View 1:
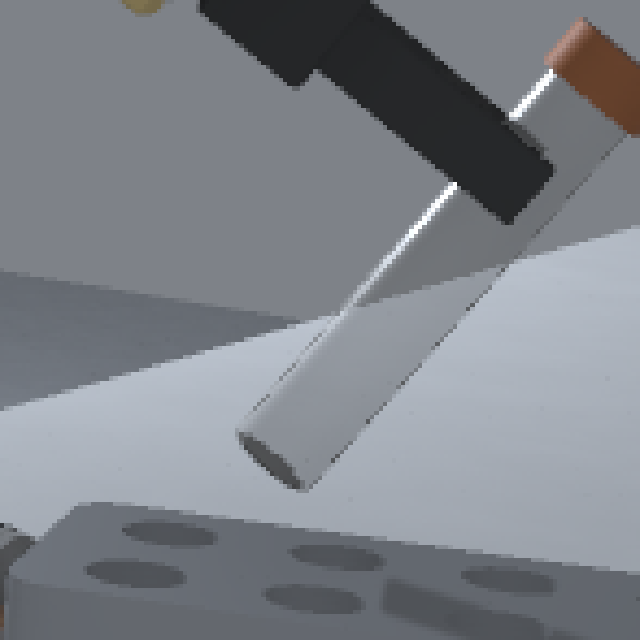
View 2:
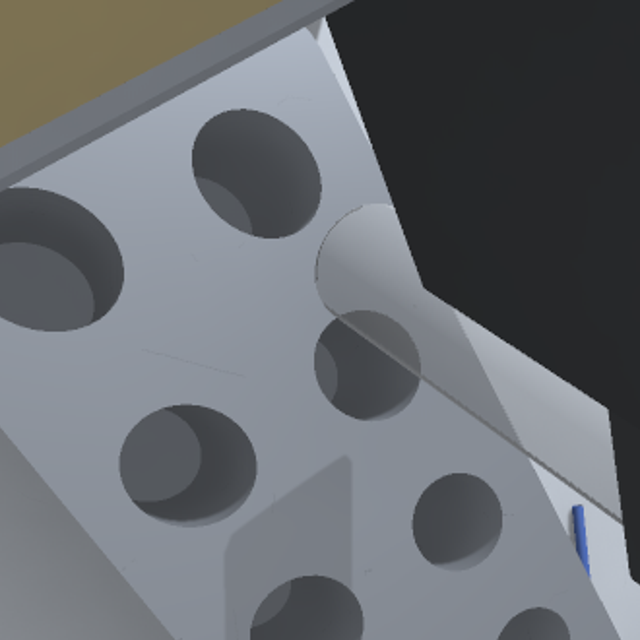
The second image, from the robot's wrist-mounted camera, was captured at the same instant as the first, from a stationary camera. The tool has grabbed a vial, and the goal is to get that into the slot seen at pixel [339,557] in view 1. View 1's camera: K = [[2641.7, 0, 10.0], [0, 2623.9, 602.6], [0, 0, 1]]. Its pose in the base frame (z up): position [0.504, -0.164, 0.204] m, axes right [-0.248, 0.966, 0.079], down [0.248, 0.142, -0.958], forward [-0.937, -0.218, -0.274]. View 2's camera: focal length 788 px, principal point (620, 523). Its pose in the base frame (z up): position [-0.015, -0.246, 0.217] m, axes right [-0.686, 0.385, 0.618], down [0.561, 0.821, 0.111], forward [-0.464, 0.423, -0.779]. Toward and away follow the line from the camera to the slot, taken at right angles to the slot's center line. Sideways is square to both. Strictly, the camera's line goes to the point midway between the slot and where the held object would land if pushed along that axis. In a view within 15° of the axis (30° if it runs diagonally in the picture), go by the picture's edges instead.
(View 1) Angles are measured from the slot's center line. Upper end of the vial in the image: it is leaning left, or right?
right
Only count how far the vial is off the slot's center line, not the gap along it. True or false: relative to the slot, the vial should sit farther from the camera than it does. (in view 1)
False
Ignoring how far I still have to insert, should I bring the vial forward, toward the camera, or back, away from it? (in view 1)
I should bring it forward.
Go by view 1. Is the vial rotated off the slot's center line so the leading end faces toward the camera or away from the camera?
away
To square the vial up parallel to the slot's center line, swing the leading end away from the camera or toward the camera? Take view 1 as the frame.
toward
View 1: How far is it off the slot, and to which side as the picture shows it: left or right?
17.6 mm to the left
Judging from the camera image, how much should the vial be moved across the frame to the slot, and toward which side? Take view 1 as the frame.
17.6 mm toward the right
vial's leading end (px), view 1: (270, 461)
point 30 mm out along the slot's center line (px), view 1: (354, 427)
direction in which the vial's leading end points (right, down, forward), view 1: [-0.61, 0.72, 0.33]
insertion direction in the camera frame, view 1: [-0.08, 0.96, 0.27]
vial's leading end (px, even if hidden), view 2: (366, 263)
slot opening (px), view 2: (369, 366)
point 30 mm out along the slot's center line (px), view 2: (433, 358)
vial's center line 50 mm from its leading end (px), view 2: (571, 399)
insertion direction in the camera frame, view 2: [-0.62, -0.11, 0.78]
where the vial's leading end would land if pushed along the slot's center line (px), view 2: (330, 277)
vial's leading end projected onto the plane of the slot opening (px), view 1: (261, 544)
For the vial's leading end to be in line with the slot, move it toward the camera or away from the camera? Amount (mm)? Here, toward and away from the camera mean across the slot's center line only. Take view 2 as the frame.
away, 1.9 mm
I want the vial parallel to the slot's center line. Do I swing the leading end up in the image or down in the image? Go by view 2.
down
